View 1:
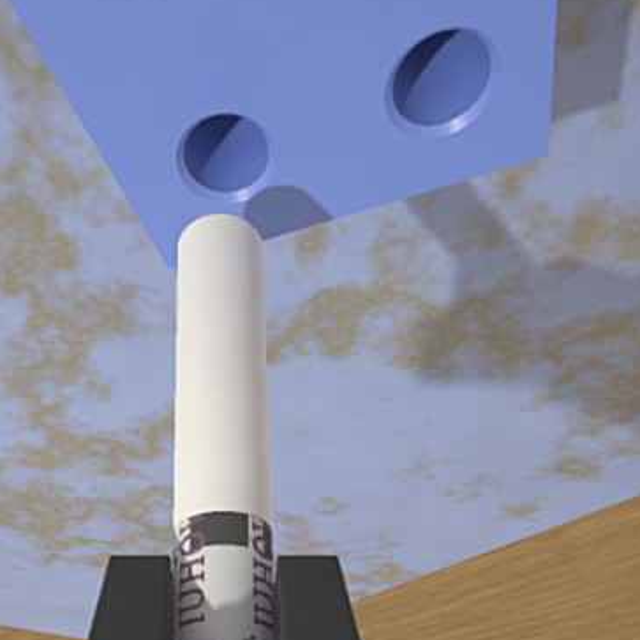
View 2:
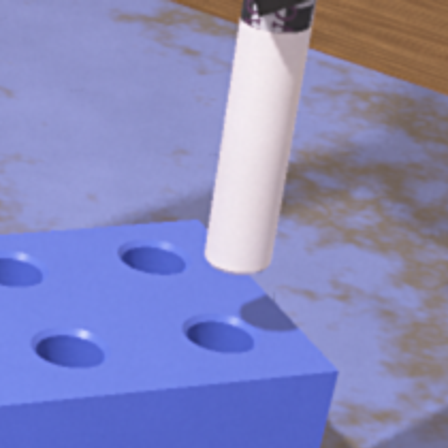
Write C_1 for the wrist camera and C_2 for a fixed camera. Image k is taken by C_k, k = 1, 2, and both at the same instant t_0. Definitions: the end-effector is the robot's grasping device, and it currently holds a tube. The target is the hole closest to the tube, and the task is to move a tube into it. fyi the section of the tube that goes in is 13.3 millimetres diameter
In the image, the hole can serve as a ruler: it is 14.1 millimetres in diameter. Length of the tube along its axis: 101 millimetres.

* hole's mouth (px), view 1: [226, 160]
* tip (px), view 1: [220, 245]
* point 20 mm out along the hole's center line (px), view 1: [226, 261]
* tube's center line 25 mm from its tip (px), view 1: [221, 379]
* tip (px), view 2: [237, 261]
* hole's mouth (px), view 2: [221, 333]
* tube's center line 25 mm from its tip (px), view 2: [256, 145]
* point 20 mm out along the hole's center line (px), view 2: [239, 245]
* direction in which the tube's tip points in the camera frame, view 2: [-0.05, 0.79, 0.61]
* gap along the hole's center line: 17.0 mm
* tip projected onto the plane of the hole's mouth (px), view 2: [221, 335]
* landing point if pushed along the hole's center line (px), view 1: [220, 161]
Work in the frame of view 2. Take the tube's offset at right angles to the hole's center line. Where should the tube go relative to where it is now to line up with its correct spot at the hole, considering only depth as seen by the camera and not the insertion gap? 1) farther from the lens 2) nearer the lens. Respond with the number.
1
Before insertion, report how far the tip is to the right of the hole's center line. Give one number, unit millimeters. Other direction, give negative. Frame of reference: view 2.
+0.2
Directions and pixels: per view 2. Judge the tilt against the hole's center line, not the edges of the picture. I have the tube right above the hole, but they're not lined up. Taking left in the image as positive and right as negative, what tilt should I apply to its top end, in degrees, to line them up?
-2°
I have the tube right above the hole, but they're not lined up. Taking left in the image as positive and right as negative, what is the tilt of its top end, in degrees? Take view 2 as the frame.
2°
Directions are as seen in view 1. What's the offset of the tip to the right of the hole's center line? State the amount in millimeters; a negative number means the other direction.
-1.0
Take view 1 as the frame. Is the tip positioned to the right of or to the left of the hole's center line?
left
